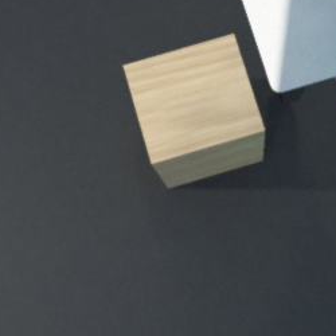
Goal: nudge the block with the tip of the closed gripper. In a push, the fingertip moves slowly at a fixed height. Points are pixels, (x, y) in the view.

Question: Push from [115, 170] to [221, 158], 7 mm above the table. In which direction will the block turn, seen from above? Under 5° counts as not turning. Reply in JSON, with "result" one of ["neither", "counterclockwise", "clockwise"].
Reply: {"result": "counterclockwise"}
